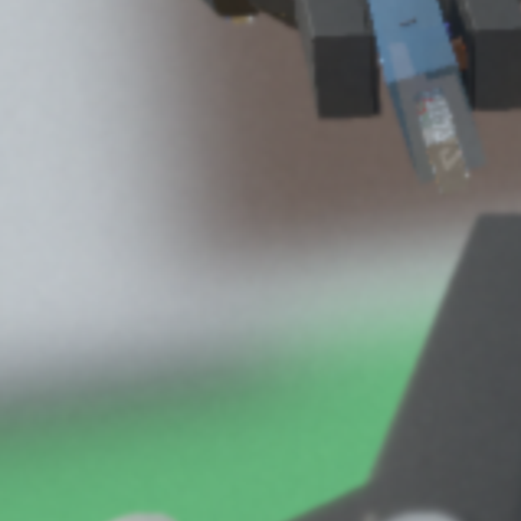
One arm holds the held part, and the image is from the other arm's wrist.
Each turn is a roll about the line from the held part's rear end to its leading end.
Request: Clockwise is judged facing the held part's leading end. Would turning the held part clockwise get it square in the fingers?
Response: Yes
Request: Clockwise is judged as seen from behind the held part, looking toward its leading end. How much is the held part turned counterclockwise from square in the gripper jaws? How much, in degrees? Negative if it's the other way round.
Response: -14.6
